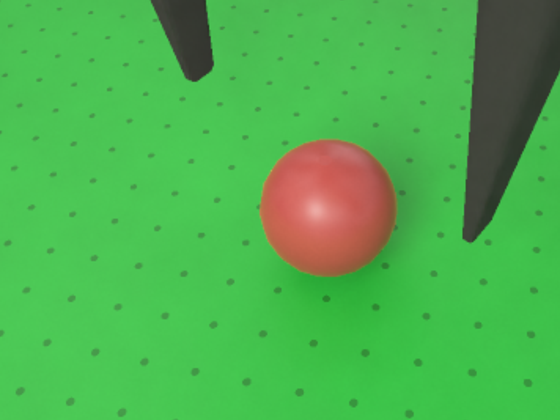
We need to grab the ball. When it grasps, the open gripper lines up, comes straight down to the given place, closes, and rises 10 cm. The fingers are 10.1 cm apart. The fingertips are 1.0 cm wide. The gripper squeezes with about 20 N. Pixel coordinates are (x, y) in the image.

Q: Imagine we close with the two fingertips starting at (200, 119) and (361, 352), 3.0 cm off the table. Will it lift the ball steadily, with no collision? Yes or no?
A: No
